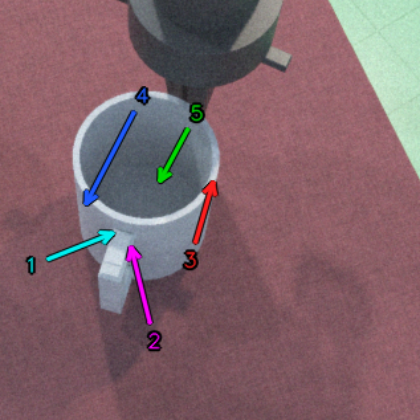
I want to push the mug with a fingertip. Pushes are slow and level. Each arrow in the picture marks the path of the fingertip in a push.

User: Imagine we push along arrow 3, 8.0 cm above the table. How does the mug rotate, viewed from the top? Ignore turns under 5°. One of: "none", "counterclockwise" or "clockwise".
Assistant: counterclockwise
